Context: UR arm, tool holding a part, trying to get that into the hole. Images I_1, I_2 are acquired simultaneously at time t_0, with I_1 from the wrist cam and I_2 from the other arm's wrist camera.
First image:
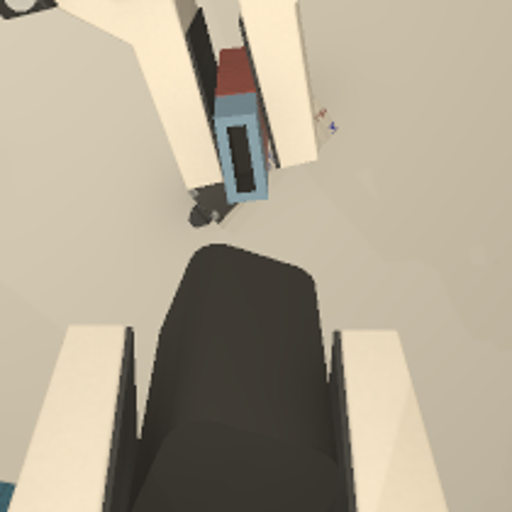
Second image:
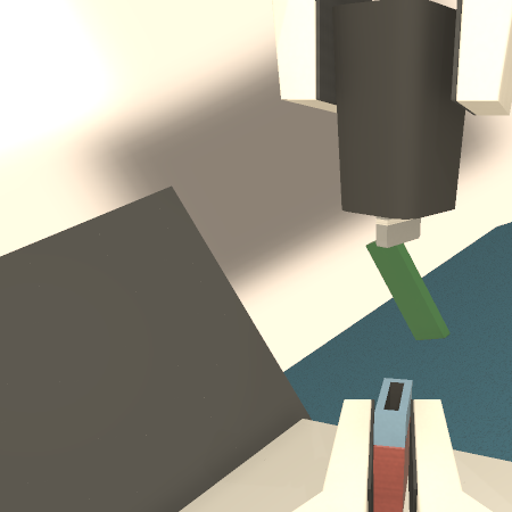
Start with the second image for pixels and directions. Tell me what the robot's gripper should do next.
Roll the part 28° counterclockwise, as seen from its tail end. Then slide it straight in.
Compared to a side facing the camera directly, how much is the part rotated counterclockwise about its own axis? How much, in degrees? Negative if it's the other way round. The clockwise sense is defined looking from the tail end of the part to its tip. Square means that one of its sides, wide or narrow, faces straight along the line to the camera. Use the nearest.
-34
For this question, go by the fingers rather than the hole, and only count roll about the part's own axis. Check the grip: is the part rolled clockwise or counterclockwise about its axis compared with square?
Clockwise
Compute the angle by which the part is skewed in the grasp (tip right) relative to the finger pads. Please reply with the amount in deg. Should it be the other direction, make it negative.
-1
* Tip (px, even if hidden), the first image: (237, 284)
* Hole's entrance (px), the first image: (241, 159)
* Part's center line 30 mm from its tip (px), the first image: (230, 468)
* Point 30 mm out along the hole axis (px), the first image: (236, 282)
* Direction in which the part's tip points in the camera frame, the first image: [0.01, -0.50, 0.86]
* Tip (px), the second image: (398, 242)
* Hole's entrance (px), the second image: (394, 395)
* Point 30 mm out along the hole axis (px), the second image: (399, 244)
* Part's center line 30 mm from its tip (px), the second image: (404, 52)
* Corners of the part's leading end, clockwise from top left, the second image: (377, 246), (409, 236), (419, 238), (387, 247)
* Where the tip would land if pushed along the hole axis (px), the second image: (394, 395)
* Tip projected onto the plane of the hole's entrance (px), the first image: (241, 158)
